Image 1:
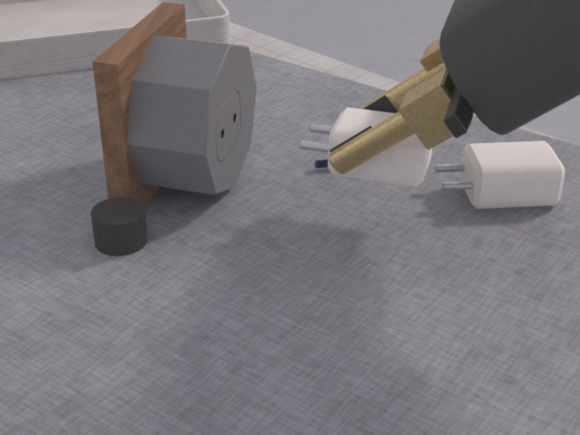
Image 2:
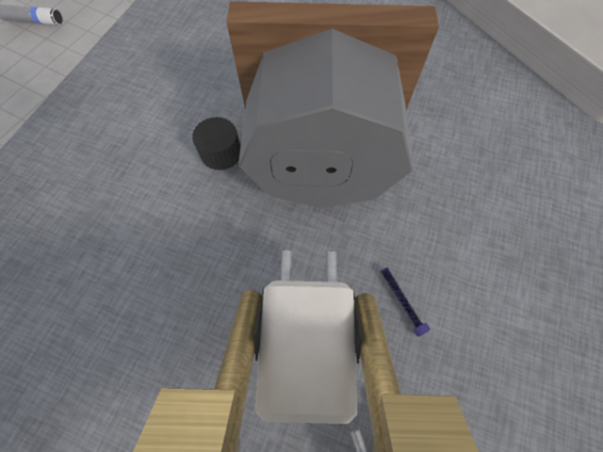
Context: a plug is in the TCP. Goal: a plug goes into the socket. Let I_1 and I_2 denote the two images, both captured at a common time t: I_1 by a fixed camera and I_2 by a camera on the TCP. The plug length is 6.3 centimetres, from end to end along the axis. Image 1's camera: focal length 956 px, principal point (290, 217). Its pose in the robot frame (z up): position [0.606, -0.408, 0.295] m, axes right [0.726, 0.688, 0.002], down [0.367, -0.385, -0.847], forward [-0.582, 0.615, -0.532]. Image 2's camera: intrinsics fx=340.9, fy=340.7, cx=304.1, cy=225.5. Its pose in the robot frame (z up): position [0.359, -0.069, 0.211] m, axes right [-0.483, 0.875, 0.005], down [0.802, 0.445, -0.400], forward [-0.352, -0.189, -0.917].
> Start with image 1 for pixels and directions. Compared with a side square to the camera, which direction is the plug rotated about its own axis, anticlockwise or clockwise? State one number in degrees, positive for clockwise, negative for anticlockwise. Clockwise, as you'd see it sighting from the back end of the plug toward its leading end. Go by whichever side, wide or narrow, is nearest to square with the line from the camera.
-28

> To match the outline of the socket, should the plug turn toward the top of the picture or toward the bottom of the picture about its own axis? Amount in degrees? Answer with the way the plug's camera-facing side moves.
0°

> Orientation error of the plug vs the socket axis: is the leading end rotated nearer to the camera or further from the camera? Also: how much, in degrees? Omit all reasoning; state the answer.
0°
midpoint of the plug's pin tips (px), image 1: (305, 136)
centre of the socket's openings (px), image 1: (228, 125)
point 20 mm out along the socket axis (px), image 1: (265, 130)
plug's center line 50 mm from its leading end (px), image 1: (403, 149)
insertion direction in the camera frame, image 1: [-0.96, -0.15, 0.23]
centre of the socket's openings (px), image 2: (311, 169)
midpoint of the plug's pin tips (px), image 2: (309, 251)
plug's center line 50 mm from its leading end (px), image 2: (306, 380)
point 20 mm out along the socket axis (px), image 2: (310, 207)
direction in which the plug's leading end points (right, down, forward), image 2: [0.02, -0.92, 0.40]
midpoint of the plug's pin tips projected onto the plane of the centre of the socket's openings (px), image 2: (311, 169)
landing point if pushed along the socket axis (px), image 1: (228, 125)
